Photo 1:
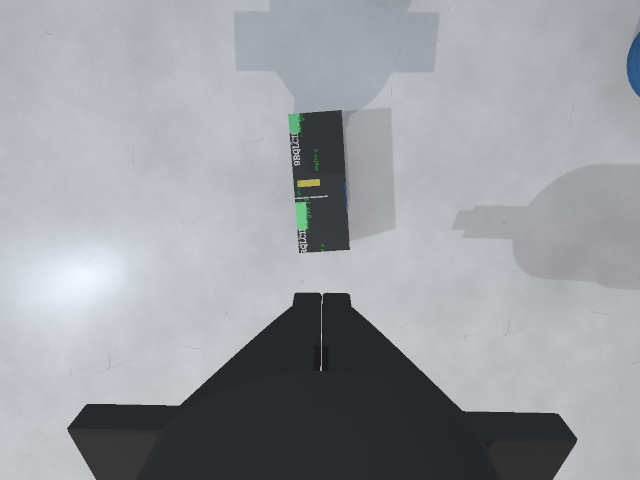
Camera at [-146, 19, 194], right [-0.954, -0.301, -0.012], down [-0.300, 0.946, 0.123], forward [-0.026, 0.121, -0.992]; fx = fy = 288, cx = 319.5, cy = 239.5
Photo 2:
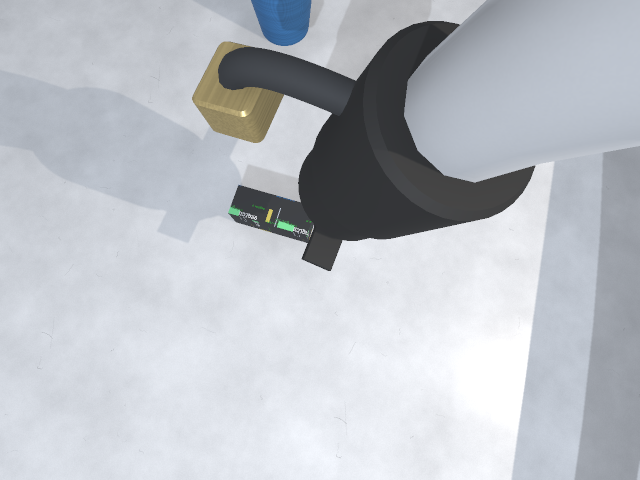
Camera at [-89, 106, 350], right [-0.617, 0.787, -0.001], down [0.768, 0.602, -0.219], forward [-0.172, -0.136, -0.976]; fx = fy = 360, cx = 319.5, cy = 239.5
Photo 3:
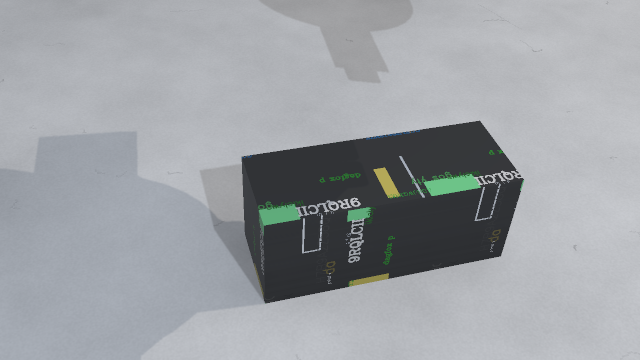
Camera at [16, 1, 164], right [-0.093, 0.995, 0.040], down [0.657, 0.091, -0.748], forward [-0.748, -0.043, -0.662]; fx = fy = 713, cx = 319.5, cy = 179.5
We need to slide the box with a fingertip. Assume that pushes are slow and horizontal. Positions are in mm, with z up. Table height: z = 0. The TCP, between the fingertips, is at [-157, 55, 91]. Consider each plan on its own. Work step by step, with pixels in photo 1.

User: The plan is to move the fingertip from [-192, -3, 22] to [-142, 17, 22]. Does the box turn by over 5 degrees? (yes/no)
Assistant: Center of mass: [320, 185]
Path: [408, 192] to [319, 198]
Looking along the push, its line passes 8 mm left of the center of mass.
Pushing on the left turns it clockwise.
Answer: yes

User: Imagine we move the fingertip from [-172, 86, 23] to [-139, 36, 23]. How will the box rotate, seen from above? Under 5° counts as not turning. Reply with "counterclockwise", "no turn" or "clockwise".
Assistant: Center of mass: [320, 185]
Path: [330, 321] to [304, 228]
Looking along the push, its line passes 16 mm left of the center of mass.
Pushing on the left turns it clockwise.
Answer: clockwise

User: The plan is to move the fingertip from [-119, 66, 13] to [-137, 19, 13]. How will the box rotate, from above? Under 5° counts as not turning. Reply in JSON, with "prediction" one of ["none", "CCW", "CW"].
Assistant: Center of mass: [320, 185]
Path: [261, 262] to [310, 199]
The line of the push goes through the center of mass.
The fingertip meets that side 48° from head-on, so it slides along it, and the force ends up right of the center of mass.
That turns it counterclockwise.
Answer: {"prediction": "CCW"}
